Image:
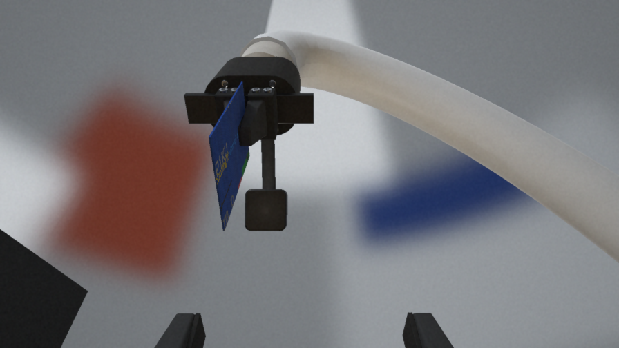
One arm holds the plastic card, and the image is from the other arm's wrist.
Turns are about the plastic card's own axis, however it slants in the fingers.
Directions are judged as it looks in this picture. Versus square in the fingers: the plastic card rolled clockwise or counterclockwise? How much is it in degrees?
0°
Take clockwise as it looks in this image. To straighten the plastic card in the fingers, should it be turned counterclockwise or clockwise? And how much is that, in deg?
0°
